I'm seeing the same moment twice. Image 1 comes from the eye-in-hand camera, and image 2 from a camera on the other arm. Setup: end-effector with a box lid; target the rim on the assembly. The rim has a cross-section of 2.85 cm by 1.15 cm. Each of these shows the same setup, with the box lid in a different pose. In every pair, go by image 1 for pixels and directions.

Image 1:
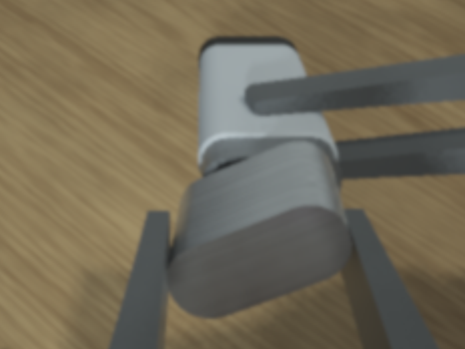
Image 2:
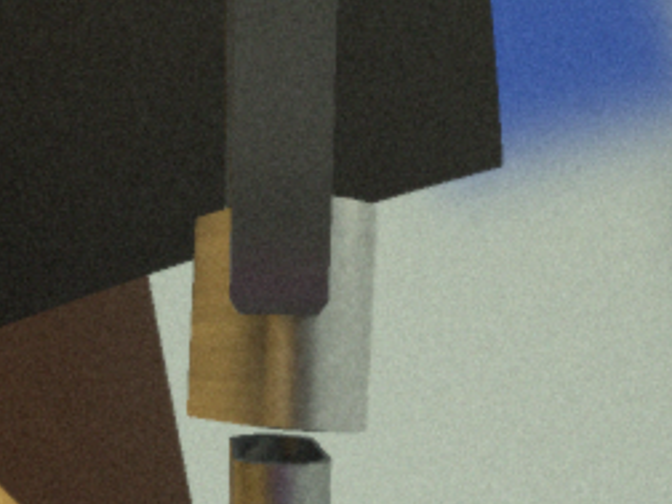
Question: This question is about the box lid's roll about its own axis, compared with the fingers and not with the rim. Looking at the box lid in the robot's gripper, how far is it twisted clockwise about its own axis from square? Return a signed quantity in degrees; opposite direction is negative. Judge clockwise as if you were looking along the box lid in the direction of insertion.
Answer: -25.2
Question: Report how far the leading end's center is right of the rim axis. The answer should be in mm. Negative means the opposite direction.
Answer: -4
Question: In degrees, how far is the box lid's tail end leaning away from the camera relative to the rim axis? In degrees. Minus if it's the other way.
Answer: -3.1
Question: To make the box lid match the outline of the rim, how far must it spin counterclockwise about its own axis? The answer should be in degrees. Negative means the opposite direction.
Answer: -25.3
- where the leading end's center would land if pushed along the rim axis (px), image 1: (255, 185)
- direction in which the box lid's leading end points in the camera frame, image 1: [0.06, -0.37, 0.93]

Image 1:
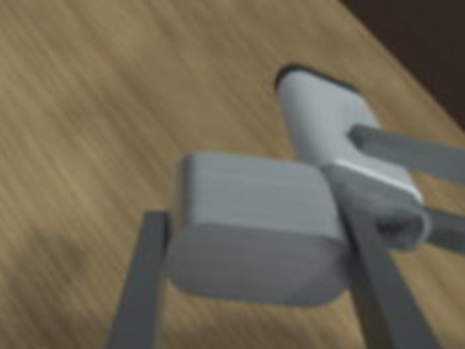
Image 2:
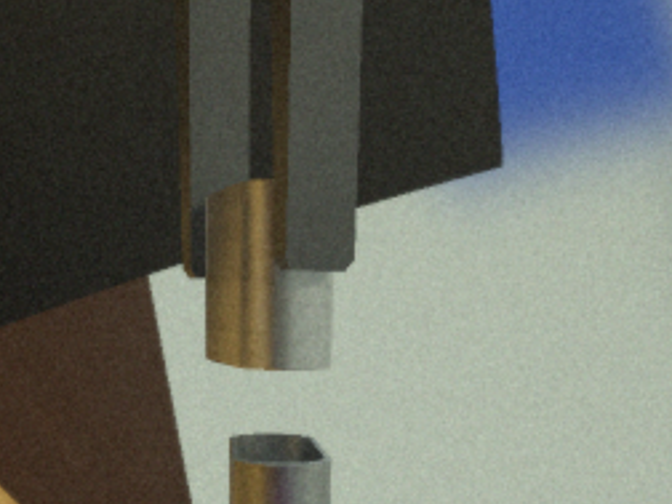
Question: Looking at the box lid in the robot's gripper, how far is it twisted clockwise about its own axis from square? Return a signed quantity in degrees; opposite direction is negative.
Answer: 8.6
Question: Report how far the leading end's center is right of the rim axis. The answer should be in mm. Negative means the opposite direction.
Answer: -23
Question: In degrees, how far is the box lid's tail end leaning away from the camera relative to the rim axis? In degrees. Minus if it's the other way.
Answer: 0.6
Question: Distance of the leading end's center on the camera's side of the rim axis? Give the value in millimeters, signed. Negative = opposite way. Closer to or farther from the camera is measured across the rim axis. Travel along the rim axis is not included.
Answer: 21
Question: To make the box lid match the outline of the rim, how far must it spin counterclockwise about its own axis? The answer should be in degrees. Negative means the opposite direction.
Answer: -13.6
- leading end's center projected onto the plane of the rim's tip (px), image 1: (246, 170)
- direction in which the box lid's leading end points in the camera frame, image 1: [-0.01, -0.40, 0.92]

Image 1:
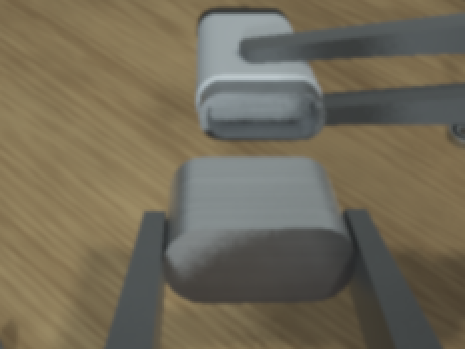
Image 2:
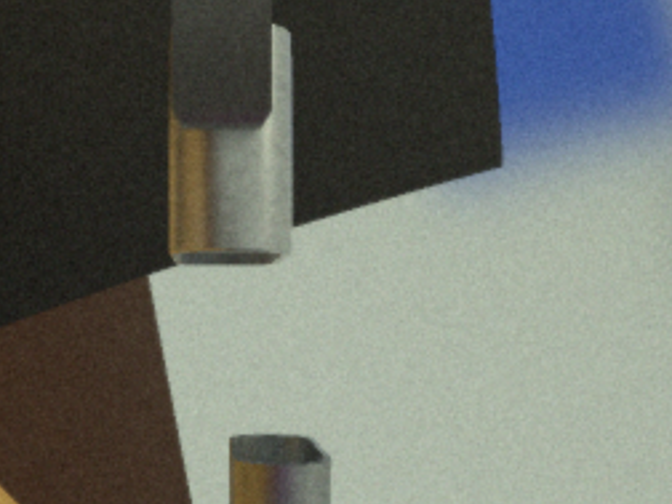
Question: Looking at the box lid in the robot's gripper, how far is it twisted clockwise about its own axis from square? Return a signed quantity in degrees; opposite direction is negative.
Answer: 0.0
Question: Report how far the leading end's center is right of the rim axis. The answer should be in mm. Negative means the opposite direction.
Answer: -5
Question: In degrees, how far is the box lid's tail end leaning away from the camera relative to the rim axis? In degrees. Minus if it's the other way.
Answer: 0.0
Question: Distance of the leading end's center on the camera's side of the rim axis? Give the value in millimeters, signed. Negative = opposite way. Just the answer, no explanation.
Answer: -5
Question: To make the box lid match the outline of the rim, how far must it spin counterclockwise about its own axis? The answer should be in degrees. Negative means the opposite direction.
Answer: 0.0
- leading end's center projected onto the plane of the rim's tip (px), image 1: (244, 142)
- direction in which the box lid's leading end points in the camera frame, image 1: [0.01, -0.40, 0.92]
